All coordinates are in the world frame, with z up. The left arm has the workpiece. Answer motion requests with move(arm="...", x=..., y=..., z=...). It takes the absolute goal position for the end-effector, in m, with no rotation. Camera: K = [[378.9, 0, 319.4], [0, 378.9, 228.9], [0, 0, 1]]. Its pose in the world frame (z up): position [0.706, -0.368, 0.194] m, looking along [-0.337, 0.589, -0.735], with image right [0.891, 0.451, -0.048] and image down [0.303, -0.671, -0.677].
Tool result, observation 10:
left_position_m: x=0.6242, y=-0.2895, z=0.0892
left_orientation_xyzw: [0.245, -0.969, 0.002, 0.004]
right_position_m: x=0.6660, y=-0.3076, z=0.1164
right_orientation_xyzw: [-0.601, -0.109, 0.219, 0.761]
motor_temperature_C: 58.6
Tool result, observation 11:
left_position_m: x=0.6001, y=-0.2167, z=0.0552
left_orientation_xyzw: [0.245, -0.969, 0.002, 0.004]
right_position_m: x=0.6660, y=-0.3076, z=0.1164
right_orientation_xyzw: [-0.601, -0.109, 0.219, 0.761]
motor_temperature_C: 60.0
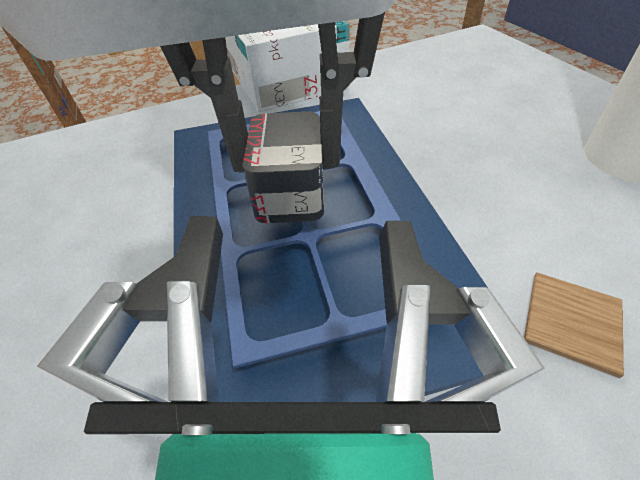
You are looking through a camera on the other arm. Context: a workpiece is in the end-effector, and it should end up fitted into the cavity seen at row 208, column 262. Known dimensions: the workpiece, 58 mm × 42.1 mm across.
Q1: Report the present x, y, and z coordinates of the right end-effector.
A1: x=0.6660, y=-0.3076, z=0.1164
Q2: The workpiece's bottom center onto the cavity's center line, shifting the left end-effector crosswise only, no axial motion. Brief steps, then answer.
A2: Now at x=0.6001, y=-0.2167, z=0.0552
Move by x=-0.0178, y=-0.0093, z=0.0000
x: 0.6001 - 0.0178 = 0.5823
y: -0.2167 - 0.0093 = -0.2260
z: 0.0552 + 0.0000 = 0.0552
Answer: move(arm="left", x=0.5823, y=-0.2260, z=0.0552)
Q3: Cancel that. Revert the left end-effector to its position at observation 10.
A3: move(arm="left", x=0.6242, y=-0.2895, z=0.0892)
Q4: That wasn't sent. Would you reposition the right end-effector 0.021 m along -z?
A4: move(arm="right", x=0.6660, y=-0.3076, z=0.0954)
